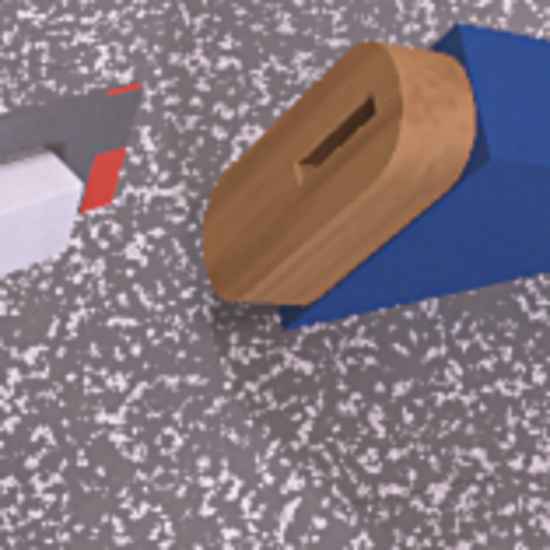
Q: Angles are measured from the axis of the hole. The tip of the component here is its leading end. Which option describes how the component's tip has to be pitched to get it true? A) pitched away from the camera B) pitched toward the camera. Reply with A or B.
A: B
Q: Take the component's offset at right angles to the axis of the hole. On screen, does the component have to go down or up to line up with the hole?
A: Up
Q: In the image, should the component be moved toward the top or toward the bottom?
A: Top
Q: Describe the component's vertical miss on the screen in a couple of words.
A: Too far down
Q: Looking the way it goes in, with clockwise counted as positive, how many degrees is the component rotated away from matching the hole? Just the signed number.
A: -24.5
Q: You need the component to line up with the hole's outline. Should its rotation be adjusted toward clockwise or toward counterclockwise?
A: It should be adjusted toward clockwise.
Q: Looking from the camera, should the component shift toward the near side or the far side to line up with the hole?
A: Far side
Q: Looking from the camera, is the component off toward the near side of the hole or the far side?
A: Near side
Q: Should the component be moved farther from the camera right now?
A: Yes
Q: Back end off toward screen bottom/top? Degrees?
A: Toward screen bottom, 18.7°
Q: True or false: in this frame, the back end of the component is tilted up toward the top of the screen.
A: False
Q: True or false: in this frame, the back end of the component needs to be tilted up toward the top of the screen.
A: True
